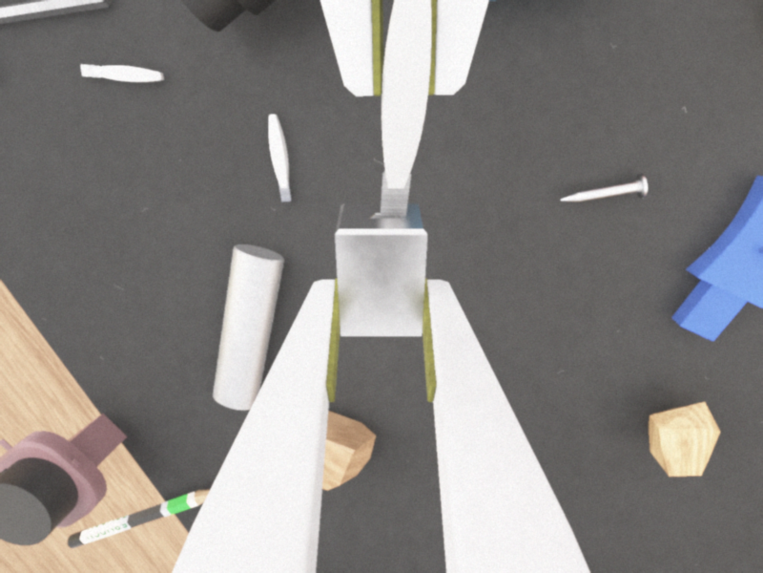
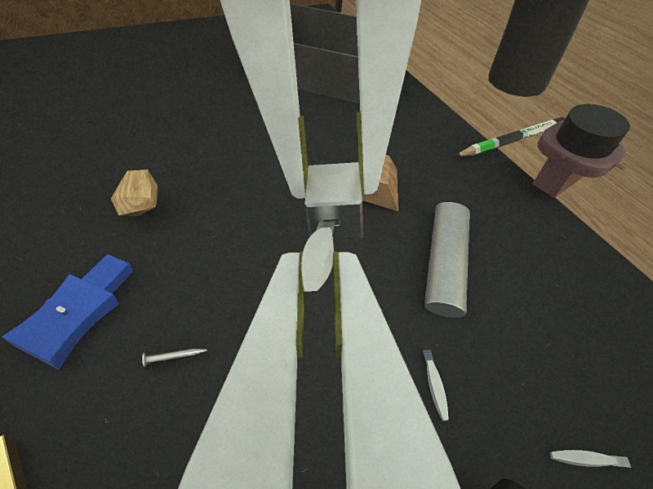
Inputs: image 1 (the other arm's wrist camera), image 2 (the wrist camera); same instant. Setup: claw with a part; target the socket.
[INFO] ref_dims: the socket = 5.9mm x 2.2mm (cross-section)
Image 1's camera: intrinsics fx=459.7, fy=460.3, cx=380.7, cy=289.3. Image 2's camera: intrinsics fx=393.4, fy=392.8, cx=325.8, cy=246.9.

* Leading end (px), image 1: (392, 213)
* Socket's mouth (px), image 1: (385, 215)
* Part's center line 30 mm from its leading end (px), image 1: (407, 55)
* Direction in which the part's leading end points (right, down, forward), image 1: [-0.05, 0.64, 0.77]
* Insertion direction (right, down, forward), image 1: [0.00, 0.85, 0.52]
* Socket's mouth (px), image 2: (332, 222)
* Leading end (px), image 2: (327, 224)
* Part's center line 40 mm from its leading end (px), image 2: (311, 283)
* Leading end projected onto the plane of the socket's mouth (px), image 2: (327, 223)
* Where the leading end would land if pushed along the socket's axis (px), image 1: (392, 215)
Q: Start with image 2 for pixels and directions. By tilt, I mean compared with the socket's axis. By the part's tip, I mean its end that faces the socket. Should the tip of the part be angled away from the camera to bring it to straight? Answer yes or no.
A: no
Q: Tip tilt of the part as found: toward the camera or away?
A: As found, the tip is tilted 18° away from the camera.
